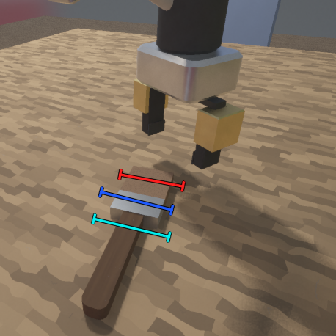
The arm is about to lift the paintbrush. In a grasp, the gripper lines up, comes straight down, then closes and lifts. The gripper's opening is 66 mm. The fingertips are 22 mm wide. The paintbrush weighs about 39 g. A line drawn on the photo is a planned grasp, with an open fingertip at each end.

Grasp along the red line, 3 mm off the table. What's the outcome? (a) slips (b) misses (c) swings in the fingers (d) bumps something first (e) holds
e
